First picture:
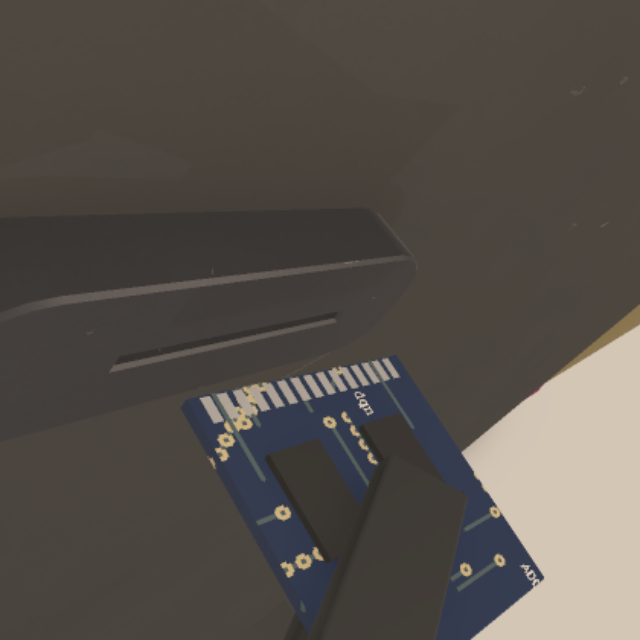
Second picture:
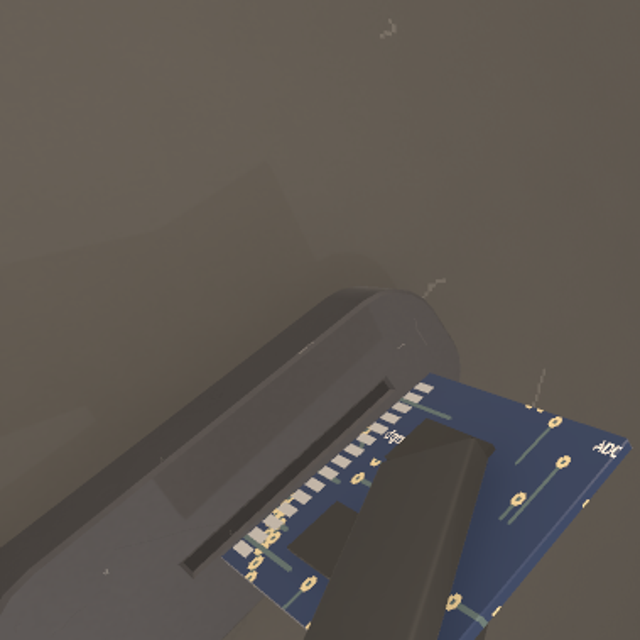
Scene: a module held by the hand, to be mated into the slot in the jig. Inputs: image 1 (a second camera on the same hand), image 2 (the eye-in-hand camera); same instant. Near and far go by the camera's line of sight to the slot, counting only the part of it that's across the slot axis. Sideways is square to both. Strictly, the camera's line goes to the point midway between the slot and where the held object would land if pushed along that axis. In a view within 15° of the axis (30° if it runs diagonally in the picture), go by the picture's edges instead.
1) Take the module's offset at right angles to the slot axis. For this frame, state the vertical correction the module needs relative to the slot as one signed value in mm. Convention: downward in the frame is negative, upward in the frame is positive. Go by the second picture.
-2.5 mm

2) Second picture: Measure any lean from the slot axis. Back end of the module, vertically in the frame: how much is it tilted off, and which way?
4.8°, down

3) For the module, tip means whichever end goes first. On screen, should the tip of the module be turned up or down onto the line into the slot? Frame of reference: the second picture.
down

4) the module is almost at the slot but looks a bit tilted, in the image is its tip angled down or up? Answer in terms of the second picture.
its tip is angled up.
